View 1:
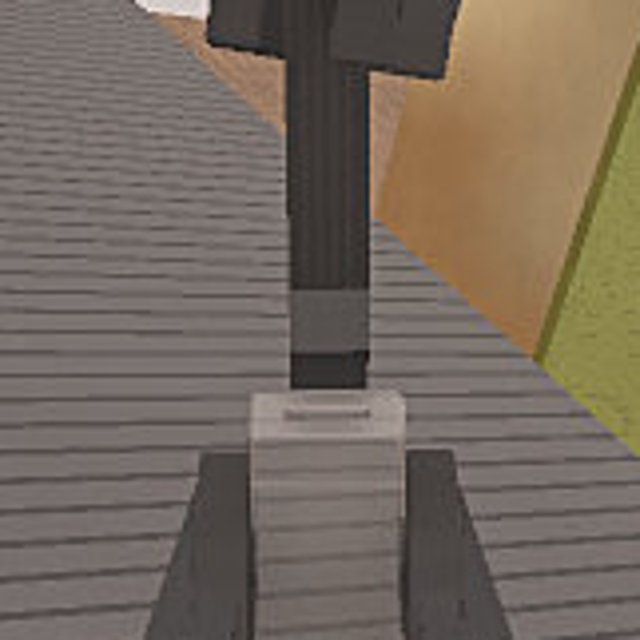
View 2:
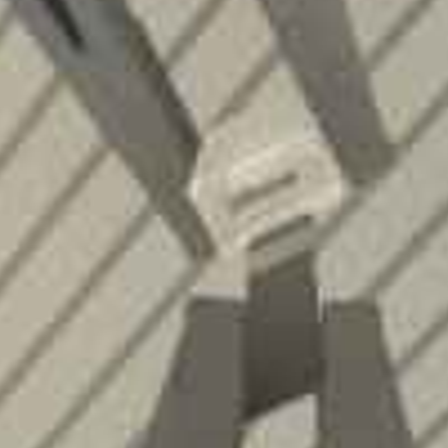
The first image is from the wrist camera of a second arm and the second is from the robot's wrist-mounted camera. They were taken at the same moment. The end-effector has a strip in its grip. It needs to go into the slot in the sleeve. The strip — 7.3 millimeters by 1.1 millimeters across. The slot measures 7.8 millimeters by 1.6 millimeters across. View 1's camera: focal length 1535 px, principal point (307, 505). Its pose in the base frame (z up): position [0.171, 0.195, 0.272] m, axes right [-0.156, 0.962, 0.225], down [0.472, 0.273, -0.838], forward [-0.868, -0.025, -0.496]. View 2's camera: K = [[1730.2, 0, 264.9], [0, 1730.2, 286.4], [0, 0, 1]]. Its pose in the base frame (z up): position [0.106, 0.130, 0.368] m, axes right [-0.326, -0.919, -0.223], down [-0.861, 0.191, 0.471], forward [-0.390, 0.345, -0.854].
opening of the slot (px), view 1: (327, 412)
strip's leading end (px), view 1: (329, 387)
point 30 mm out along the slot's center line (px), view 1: (326, 91)
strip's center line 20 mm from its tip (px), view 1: (328, 181)
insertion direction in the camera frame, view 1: [0.01, 0.83, 0.55]
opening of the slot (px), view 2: (264, 193)
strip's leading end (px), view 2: (281, 230)
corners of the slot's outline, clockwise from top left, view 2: (227, 203), (293, 170), (301, 184), (234, 216)
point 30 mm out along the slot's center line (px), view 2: (250, 291)
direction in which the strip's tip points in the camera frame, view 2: [0.01, -0.39, 0.92]
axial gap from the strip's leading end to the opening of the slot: 0.2 mm
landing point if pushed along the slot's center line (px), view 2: (281, 229)
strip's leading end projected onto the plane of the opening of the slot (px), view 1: (329, 389)
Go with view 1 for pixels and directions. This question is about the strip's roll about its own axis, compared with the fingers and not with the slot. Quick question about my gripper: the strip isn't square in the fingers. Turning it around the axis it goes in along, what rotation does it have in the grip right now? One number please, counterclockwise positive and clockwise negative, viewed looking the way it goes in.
28°
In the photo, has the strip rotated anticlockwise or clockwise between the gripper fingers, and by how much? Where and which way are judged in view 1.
It has rotated 28° anticlockwise between the fingers.
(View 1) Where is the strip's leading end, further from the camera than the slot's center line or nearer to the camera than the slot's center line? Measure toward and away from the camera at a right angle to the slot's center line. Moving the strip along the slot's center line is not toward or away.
further
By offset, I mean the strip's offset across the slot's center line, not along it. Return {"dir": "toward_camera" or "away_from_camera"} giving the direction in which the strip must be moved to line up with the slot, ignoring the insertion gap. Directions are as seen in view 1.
{"dir": "toward_camera"}
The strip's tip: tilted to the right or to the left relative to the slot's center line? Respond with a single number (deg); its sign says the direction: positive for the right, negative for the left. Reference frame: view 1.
0
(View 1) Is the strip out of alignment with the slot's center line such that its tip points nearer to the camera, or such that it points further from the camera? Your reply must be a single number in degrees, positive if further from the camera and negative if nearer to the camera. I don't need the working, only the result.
-4
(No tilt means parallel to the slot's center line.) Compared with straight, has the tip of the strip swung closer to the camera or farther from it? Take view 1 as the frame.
closer
